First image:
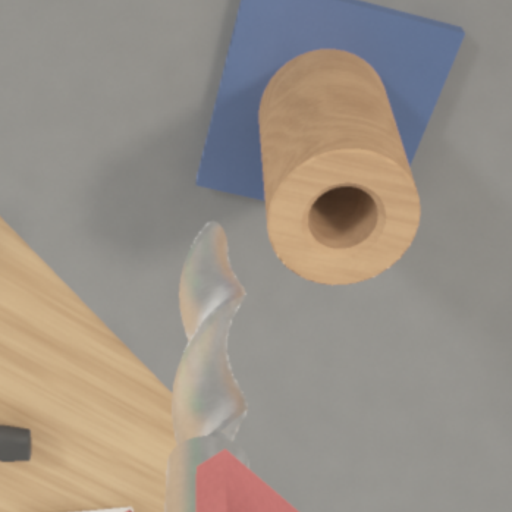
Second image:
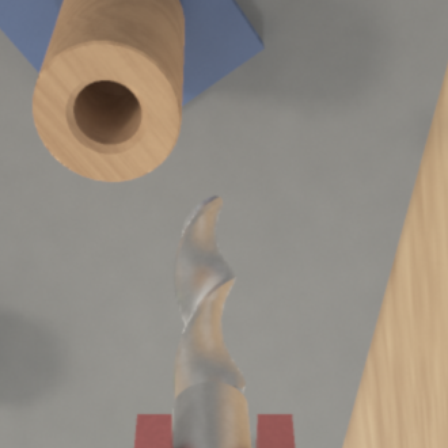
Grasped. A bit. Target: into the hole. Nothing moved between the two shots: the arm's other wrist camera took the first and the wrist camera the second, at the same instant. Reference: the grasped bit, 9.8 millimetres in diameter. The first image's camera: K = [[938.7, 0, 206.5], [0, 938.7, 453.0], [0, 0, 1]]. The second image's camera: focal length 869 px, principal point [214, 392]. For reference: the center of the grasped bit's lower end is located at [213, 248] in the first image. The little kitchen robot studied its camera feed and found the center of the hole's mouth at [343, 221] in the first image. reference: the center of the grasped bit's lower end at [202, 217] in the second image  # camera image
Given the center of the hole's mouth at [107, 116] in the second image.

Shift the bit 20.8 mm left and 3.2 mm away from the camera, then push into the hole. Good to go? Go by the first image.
No. That move goes the wrong way. Shift the bit 20.8 mm right and 3.2 mm away from the camera. Then push it straight in.
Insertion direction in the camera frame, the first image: [0.01, -0.69, 0.72]
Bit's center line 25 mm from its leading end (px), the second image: [206, 305]
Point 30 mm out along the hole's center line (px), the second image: [90, 211]
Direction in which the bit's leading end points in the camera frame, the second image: [-0.03, -0.68, 0.74]
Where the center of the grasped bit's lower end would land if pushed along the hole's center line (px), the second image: [202, 190]
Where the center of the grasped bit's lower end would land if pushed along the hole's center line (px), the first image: [213, 219]
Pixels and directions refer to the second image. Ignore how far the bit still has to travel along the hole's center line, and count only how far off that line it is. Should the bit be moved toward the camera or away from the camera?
toward the camera
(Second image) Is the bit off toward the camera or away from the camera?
away from the camera
